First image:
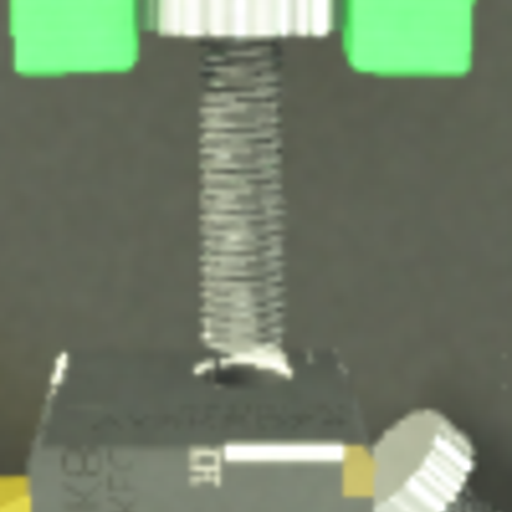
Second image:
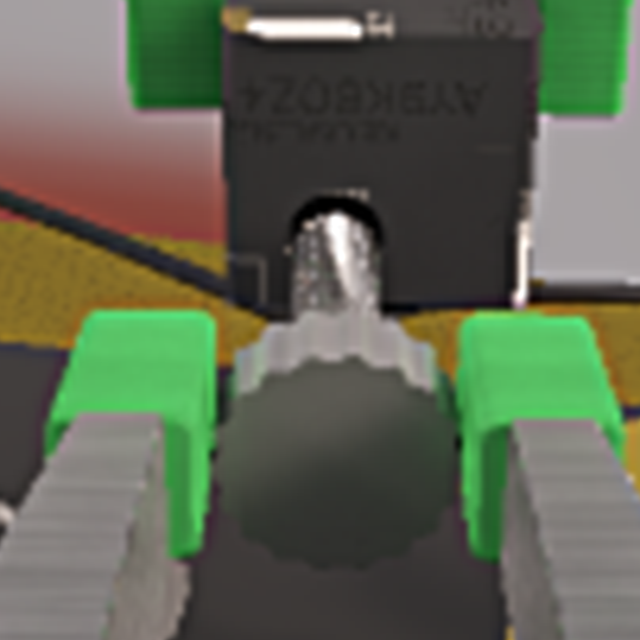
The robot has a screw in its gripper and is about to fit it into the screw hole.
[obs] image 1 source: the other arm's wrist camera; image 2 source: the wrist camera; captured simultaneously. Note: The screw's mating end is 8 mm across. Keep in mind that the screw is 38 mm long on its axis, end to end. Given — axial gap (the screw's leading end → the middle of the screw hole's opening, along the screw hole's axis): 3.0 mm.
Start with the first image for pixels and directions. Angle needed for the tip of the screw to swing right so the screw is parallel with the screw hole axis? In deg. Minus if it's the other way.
0
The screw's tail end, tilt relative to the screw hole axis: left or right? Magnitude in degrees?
0°
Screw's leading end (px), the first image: (243, 341)
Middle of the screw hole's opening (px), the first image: (242, 371)
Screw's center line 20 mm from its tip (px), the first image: (242, 137)
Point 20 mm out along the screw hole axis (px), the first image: (242, 169)
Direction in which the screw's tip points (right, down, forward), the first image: [0.01, 0.90, 0.43]
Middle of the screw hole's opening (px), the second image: (335, 238)
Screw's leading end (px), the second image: (334, 252)
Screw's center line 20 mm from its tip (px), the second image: (335, 354)
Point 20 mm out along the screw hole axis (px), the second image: (334, 336)
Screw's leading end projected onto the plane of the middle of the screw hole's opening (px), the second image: (334, 238)
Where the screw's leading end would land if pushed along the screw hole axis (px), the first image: (242, 371)
